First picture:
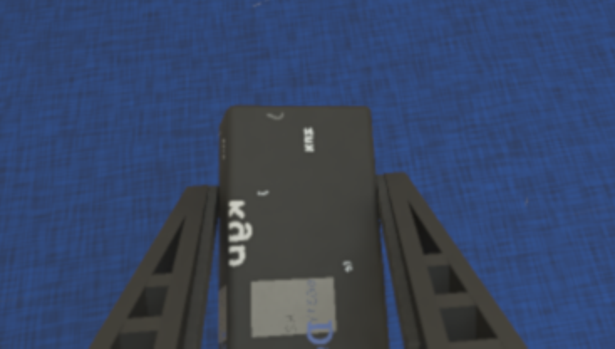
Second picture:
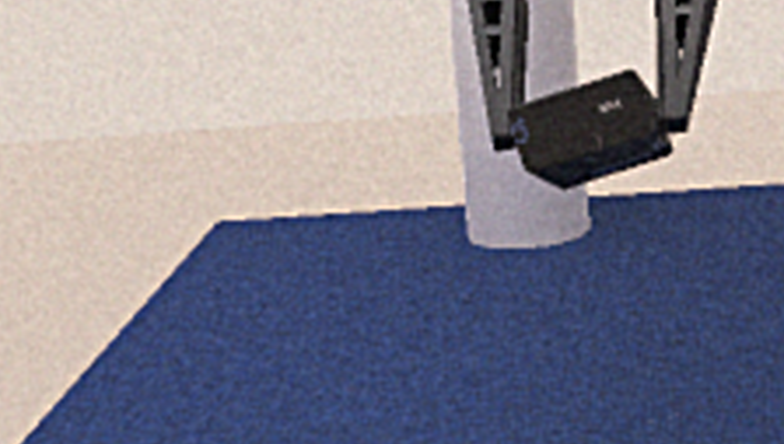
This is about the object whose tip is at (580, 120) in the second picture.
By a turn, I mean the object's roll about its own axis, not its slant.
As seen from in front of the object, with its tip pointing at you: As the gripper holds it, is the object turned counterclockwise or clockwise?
counterclockwise
